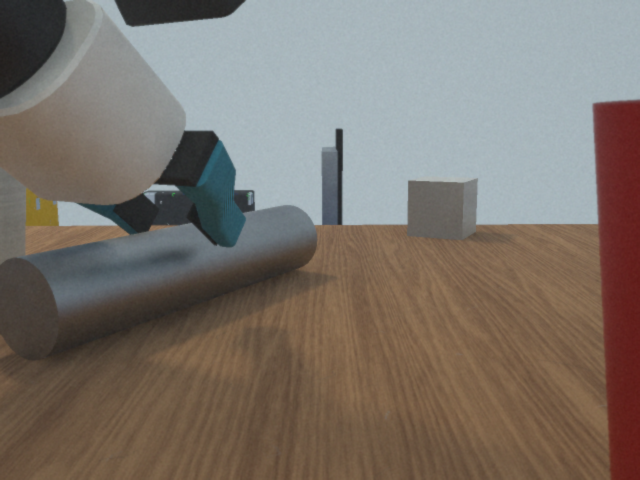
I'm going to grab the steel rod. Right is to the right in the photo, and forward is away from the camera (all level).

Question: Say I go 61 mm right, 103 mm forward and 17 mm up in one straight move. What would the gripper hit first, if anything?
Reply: Nothing
